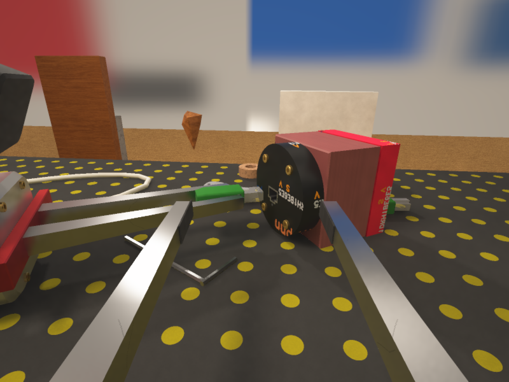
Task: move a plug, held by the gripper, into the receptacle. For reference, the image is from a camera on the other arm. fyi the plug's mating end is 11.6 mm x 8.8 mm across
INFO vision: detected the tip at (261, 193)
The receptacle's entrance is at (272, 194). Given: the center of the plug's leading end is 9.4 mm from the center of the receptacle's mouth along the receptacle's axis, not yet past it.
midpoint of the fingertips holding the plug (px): (235, 194)
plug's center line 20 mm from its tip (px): (235, 195)
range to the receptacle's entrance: 21.3 cm
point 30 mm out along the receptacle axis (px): (236, 200)
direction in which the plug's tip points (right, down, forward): [0.96, -0.09, 0.28]
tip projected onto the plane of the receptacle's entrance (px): (272, 191)

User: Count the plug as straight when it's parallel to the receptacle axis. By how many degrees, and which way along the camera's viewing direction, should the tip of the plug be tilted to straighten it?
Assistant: 7° away from the camera

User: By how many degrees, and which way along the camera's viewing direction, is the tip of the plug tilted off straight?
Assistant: 7° toward the camera

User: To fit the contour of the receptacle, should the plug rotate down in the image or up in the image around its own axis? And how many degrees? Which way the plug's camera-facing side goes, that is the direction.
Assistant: Can't tell exactly from this view: probably between 26° up and 4° down. A closer look or another angle would help.

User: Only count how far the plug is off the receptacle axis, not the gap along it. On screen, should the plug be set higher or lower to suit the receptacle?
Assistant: lower

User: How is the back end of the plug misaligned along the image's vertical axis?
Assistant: Tilted up

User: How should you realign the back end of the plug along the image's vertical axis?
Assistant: Tilt it down
